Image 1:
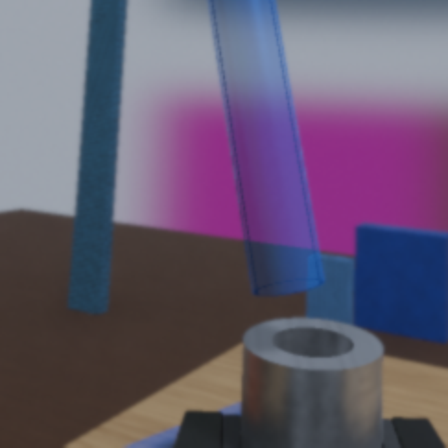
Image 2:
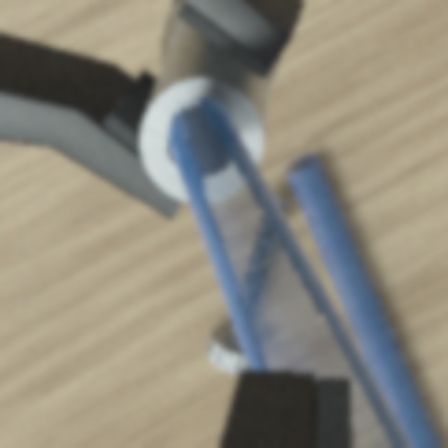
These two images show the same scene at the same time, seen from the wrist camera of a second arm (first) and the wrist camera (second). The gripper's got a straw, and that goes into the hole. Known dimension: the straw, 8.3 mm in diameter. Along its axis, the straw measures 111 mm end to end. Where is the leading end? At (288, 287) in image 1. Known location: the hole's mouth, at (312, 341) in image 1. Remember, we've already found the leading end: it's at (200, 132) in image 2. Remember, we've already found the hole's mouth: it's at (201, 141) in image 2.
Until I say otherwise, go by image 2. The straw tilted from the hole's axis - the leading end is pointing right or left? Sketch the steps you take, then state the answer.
Leading end at (200, 132)
50 mm back along its center line: (267, 281)
If it were straight, that would be at (154, 344)
The difference has a component of 98.5 px right
At about 11.14 px/mm, that's 98.5 / 11.14 = 8.8 mm
Its rear end leans asin(8.8 / 50) = 10° that way, so its leading end points left
Final answer: Left

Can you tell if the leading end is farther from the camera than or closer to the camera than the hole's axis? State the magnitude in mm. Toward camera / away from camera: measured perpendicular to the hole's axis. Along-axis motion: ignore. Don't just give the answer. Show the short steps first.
Image 2: leading end at (200, 132), hole at (201, 141)
Image 1: leading end at (288, 287), hole at (312, 341)
Let g be the gap along the axis, d the offset away from image 2's camera, and s the offset to the right in image 2
s ≈ -0.4 mm
In image 2 it looks -0.9 mm out along the axis: 0.36 g + 0.93 d = -0.9
In image 1 it looks 5.3 mm out along the axis: 0.95 g + 0.16 d + 0.29 s = 5.3
Solving: g = 6.3 mm, d = -3.4 mm
Final answer: Closer, 3.4 mm

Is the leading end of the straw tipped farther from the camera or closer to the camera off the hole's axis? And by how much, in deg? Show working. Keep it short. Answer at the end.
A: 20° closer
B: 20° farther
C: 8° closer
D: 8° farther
Leading end at (200, 132)
50 mm back along its center line: (267, 281)
If it were straight, that would be at (154, 344)
The difference has a component of 78.0 px closer to the camera
At about 11.49 px/mm, that's 78.0 / 11.49 = 6.8 mm
Its rear end leans asin(6.8 / 50) = 8° that way, so its leading end points farther from the camera
Final answer: D
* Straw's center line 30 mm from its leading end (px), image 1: (245, 27)
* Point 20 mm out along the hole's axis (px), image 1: (316, 162)
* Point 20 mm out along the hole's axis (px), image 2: (187, 208)
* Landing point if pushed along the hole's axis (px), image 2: (204, 113)
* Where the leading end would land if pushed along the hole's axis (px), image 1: (286, 346)
